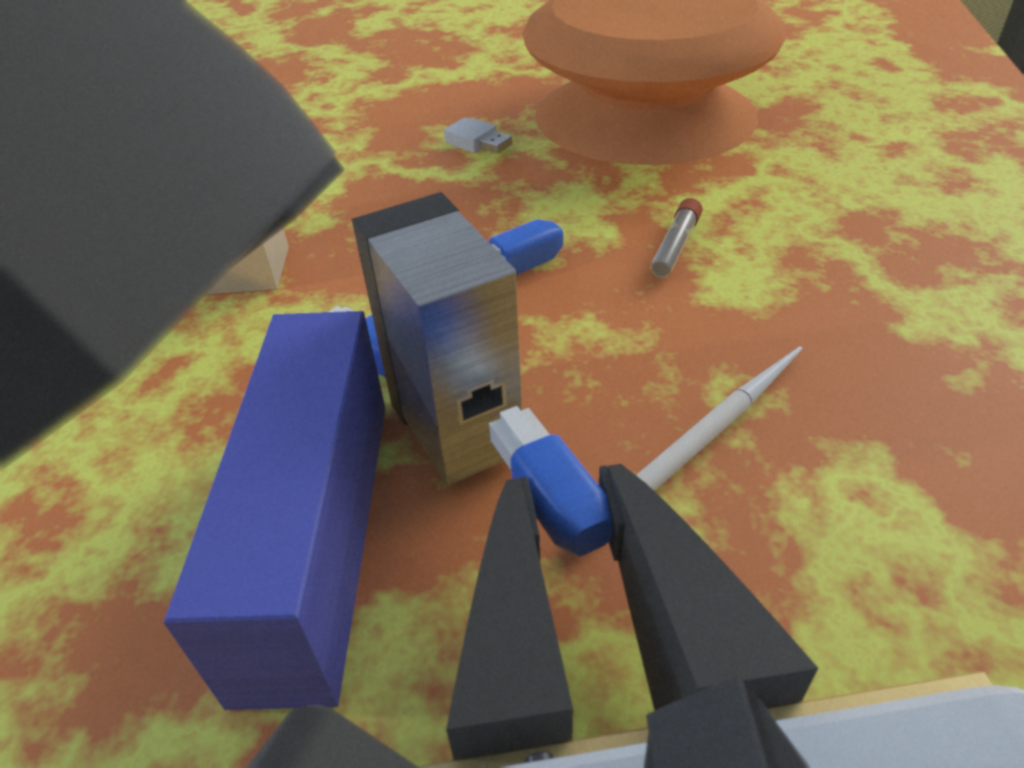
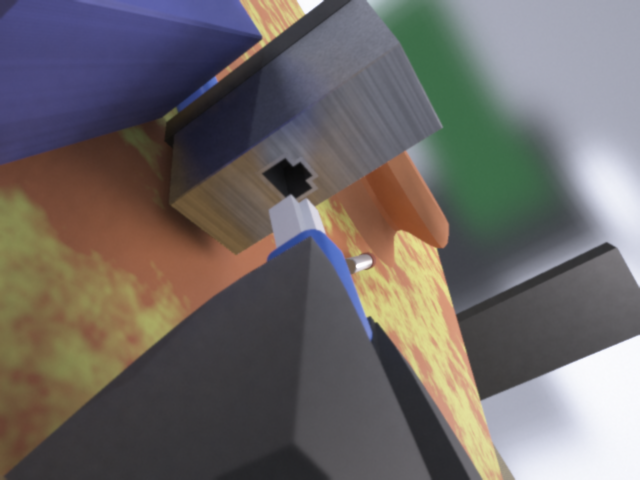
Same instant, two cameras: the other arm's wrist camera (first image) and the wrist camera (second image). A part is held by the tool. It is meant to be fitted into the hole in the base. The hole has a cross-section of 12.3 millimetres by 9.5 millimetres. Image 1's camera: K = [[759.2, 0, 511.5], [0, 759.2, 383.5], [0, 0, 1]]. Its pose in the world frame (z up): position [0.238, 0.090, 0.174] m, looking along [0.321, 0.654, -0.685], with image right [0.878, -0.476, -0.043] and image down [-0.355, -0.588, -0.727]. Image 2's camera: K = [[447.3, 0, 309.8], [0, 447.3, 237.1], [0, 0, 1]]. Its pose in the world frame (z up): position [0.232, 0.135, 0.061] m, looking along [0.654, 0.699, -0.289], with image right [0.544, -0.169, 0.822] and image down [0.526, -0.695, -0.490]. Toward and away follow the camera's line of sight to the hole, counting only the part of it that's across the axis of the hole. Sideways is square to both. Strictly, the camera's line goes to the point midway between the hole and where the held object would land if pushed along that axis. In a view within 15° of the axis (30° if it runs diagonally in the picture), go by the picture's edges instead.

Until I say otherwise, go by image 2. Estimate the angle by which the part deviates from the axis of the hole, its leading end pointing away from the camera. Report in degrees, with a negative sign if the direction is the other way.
3

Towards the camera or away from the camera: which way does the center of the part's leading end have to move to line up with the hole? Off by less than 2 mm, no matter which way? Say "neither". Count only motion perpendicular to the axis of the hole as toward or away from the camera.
Towards

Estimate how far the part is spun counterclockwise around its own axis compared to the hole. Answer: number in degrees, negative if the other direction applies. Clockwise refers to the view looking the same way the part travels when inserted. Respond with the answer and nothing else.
0

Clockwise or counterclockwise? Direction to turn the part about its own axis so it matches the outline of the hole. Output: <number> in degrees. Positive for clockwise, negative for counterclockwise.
0
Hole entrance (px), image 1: (482, 403)
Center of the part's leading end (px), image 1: (509, 424)
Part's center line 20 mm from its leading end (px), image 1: (545, 472)
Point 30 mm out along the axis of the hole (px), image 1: (538, 477)
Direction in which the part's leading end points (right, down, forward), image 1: [-0.44, -0.56, 0.70]
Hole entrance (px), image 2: (287, 180)
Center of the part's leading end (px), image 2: (293, 215)
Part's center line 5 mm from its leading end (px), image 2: (297, 228)
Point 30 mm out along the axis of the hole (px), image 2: (307, 269)
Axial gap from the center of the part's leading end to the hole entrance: 8.7 mm
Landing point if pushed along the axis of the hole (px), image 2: (288, 193)
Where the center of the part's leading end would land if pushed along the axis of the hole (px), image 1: (494, 404)
